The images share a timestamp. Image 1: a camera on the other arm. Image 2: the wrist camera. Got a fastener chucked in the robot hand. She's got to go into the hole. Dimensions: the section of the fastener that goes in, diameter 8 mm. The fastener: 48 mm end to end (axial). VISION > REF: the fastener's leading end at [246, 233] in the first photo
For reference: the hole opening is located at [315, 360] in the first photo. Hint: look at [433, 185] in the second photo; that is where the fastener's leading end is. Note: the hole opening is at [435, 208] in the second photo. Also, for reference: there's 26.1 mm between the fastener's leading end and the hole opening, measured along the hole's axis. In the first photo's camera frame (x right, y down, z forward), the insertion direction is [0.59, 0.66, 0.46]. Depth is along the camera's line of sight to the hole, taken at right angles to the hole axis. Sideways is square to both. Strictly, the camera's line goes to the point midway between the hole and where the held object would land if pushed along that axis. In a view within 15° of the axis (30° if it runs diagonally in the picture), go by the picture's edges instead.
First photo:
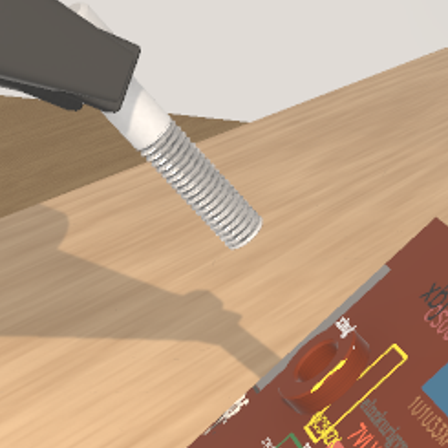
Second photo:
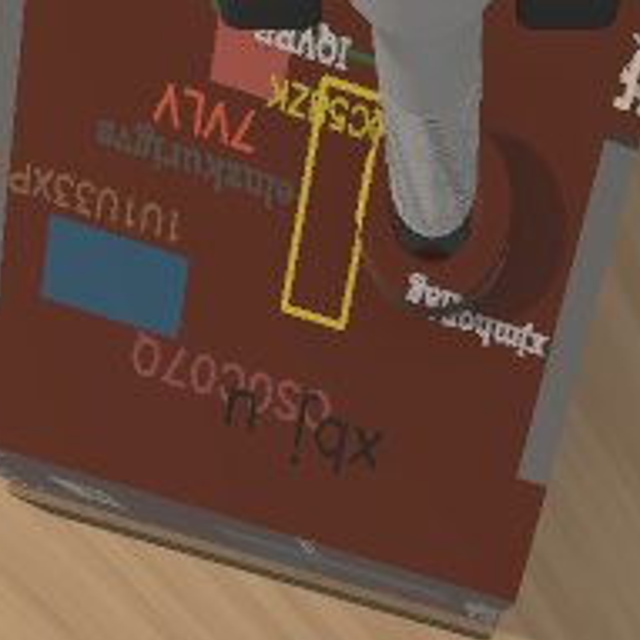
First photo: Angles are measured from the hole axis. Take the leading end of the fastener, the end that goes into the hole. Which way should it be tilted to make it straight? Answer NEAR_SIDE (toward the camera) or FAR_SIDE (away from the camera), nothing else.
NEAR_SIDE
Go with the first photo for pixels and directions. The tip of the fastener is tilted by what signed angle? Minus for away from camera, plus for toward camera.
-2°
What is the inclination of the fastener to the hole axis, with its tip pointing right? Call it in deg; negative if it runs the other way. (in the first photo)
-1
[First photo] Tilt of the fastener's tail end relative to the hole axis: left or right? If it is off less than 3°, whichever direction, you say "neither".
neither
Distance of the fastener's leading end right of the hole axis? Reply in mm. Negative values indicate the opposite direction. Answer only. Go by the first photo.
+6.5
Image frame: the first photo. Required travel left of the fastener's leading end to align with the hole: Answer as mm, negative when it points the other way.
+6.5
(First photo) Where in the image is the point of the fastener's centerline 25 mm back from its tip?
[150, 129]
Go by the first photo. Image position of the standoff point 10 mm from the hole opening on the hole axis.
[279, 323]
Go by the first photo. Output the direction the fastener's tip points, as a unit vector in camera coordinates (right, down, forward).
[0.57, 0.65, 0.49]
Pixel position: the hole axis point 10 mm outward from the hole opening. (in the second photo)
[438, 169]
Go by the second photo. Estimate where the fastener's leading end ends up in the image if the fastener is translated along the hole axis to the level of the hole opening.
[427, 280]
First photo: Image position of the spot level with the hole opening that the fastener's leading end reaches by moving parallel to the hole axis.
[340, 334]
